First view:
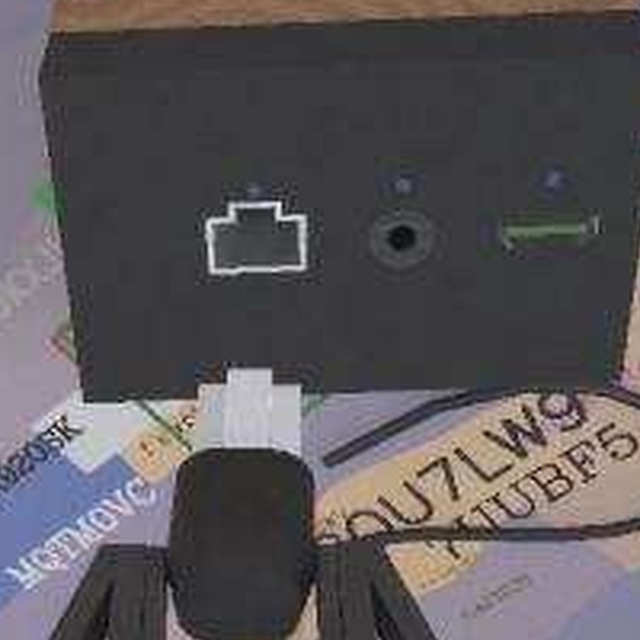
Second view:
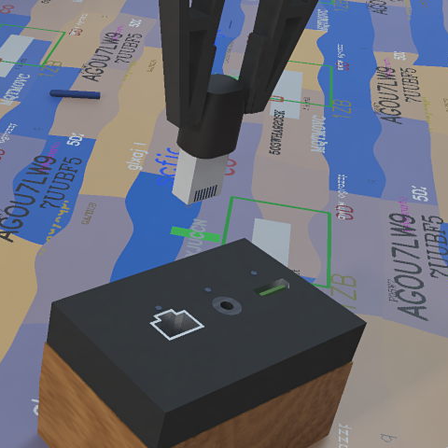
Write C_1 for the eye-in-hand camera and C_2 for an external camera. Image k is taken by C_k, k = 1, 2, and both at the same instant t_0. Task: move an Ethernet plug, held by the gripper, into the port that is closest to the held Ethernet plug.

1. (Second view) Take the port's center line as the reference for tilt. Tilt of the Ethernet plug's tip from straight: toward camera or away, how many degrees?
Away, 2.5°
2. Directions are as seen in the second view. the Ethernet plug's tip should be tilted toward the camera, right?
yes
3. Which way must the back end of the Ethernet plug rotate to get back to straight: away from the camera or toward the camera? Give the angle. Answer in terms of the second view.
Away from the camera, 2.5°
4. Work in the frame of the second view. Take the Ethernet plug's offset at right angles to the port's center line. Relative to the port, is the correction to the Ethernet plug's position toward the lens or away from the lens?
Toward the lens
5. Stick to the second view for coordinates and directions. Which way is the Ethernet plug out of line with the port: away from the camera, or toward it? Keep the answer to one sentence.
It is out of line away from the camera.
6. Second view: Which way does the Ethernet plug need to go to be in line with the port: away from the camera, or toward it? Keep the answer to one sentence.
It needs to go toward the camera.
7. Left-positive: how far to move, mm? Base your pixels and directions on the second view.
-3.2 mm
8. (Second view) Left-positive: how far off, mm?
3.2 mm
